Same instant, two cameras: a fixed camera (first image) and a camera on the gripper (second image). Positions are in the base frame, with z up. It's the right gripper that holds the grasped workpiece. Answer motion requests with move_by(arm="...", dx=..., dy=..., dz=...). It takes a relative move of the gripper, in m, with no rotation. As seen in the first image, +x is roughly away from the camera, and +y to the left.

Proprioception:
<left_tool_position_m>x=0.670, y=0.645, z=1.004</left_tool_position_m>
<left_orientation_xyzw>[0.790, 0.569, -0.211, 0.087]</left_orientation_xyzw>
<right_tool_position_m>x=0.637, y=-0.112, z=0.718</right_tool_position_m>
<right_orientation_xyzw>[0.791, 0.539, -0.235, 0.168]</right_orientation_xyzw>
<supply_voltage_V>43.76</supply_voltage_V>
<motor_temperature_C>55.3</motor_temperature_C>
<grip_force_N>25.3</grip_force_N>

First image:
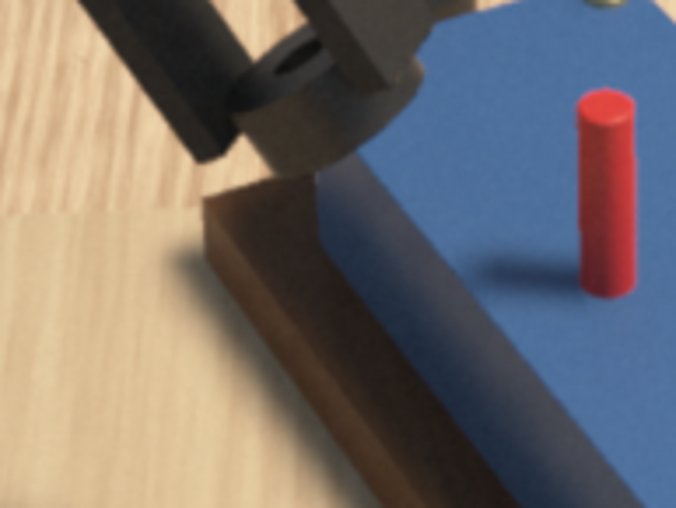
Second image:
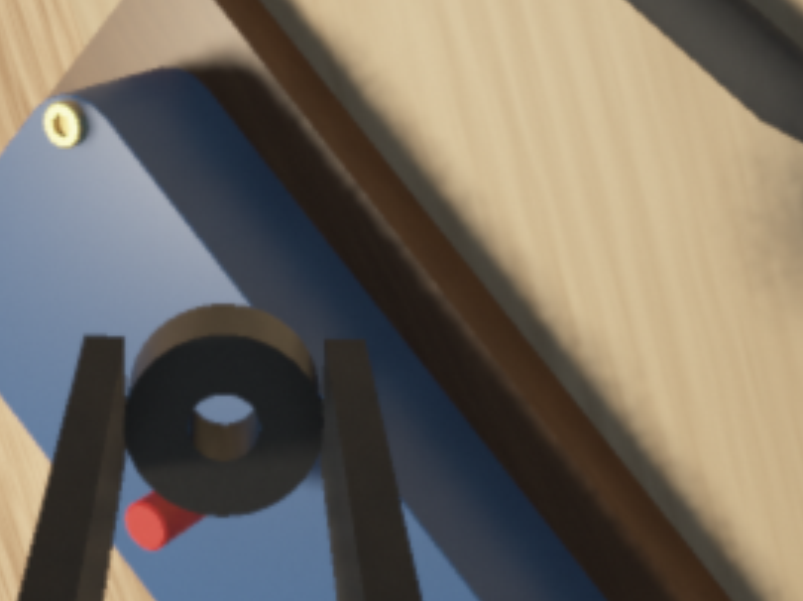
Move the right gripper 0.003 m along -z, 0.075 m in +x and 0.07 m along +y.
move_by(arm="right", dx=0.075, dy=0.070, dz=-0.003)
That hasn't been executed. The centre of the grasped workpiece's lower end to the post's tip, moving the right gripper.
move_by(arm="right", dx=0.019, dy=-0.029, dz=-0.012)
